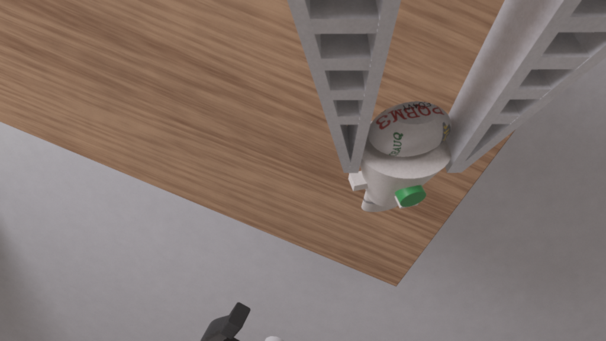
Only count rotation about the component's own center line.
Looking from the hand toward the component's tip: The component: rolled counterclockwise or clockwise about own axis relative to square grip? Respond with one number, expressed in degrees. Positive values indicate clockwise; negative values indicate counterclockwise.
-14

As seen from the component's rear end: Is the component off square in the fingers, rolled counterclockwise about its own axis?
Yes
